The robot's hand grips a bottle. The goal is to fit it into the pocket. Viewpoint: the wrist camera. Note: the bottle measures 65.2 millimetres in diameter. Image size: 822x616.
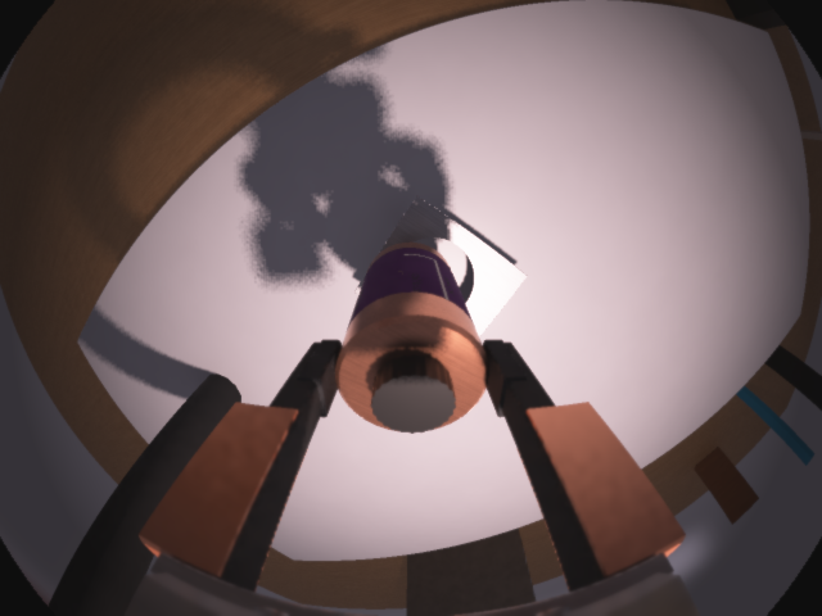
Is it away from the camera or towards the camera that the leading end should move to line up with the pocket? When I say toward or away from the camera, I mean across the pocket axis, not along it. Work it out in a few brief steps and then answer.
Leading end at [409, 284], pocket at [432, 280]
Gap along the axis ≈ 19.9 mm
Pushed straight in, it lands at [409, 277]
Its miss has a component of 5.9 px towards the camera
Scale that way ≈ 1.19 px/mm
Offset = 5.9 / 1.19 = 5.0 mm
=> away
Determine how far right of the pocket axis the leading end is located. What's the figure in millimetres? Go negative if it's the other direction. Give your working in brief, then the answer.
Leading end at [409, 284], pocket at [432, 280]
Gap along the axis ≈ 19.9 mm
Pushed straight in, it lands at [409, 277]
Its miss has a component of 22.2 px left
Scale that way ≈ 1.24 px/mm
Offset = 22.2 / 1.24 = 17.9 mm
=> -17.9
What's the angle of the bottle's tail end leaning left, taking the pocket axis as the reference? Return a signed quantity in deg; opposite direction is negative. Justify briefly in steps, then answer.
Leading end at [409, 284]
50 mm back along its center line: [410, 316]
If it were straight, that would be at [408, 309]
The difference has a component of 0.9 px right
At about 1.72 px/mm, that's 0.9 / 1.72 = 0.5 mm
Its tail end leans asin(0.5 / 50) = 1° that way, so its leading end points left
=> -1
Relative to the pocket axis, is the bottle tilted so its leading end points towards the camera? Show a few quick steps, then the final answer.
If it were straight, the bottle would be seen about 17° from end-on
It's seen about 22° from end-on
Its tail end leans 22 - 17 = 5° away from the camera, so its leading end points towards the camera
=> yes
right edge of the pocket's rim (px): [474, 276]
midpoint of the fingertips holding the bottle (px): [412, 358]
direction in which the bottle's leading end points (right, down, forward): [-0.02, -0.45, 0.89]
